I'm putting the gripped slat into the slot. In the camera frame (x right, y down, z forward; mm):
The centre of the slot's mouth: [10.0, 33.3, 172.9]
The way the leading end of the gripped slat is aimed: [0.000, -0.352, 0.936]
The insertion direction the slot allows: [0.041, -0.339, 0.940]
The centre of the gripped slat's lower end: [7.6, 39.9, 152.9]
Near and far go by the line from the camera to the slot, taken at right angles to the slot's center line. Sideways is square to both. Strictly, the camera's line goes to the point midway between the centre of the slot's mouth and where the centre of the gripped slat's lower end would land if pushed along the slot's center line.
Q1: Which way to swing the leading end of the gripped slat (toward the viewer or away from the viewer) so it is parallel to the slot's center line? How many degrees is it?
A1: 1° away
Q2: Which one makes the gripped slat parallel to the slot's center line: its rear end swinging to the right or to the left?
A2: left
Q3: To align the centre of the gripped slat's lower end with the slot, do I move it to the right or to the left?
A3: right
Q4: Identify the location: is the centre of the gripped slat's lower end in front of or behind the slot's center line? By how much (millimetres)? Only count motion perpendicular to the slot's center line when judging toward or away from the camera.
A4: 0.7 mm in front
